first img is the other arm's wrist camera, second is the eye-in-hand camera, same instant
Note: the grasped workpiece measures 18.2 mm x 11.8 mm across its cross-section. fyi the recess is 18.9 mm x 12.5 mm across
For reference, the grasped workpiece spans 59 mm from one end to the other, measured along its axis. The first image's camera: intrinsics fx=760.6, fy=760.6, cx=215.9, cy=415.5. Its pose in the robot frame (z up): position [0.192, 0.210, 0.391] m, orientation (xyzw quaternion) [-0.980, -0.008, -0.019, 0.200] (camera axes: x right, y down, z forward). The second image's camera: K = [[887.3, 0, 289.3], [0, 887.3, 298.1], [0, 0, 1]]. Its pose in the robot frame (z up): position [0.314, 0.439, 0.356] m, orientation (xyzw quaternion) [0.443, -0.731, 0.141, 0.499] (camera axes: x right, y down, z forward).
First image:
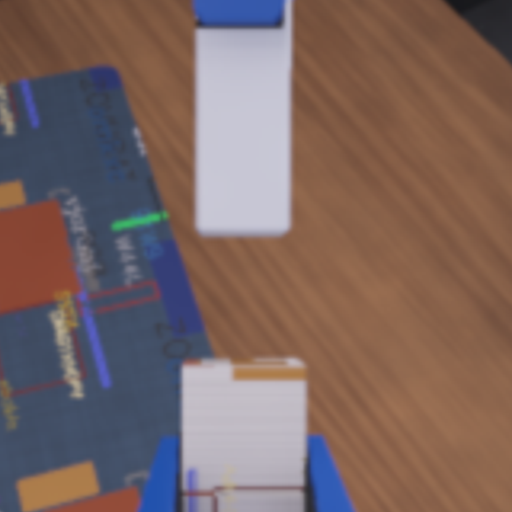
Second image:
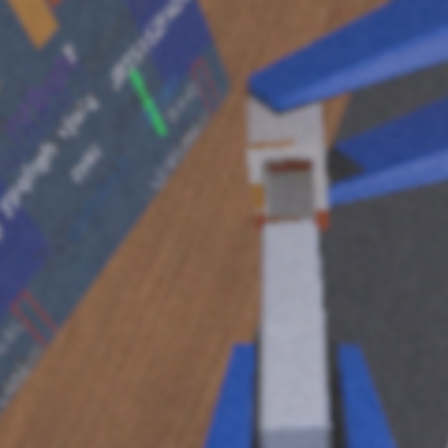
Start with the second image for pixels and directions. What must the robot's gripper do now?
It's lined up and straight, so guide it straight in.
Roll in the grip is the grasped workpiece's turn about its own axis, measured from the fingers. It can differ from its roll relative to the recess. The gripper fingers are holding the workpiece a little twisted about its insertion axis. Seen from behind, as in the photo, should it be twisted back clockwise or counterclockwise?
Clockwise
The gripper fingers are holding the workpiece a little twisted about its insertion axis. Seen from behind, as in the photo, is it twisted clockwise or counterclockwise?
Counterclockwise
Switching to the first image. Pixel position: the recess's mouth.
(242, 362)
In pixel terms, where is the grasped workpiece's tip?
(242, 234)
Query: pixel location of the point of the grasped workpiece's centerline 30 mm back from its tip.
(242, 79)
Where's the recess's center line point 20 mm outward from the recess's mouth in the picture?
(242, 265)
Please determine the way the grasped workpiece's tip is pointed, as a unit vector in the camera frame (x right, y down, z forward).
[0.00, 0.99, 0.14]
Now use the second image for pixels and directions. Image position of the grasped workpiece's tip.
(291, 254)
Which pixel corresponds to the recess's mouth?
(289, 190)
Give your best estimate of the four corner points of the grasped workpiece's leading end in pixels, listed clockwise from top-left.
(264, 224), (313, 221), (317, 282), (271, 286)
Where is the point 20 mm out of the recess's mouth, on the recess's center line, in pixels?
(290, 238)
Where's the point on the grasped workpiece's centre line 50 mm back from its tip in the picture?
(296, 420)
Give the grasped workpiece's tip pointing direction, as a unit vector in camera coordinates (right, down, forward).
[-0.01, -0.63, 0.77]
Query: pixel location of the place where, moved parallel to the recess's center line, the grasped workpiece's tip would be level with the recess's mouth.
(289, 190)
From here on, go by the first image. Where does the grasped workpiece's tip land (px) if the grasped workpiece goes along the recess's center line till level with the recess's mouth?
(242, 362)
